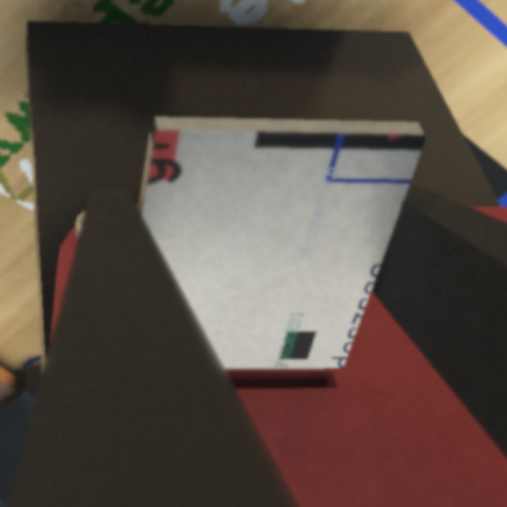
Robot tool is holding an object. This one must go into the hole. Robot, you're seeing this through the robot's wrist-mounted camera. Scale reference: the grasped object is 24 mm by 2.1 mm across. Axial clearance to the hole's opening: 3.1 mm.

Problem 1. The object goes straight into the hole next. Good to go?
Yes. It's lined up and straight, so slide it straight in.
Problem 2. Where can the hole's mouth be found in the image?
[224, 379]
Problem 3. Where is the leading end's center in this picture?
[229, 361]
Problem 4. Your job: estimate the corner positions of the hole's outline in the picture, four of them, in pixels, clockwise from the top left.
[111, 370], [332, 369], [337, 388], [113, 389]
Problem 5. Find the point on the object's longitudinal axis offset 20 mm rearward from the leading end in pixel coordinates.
[264, 225]
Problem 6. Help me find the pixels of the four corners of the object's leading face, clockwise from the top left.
[115, 354], [337, 353], [342, 369], [117, 370]
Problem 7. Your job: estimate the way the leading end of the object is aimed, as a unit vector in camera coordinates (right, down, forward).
[-0.08, 0.77, 0.63]
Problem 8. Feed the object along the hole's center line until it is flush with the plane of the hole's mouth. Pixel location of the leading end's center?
[224, 380]
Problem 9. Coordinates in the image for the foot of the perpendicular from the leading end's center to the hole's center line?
[229, 360]
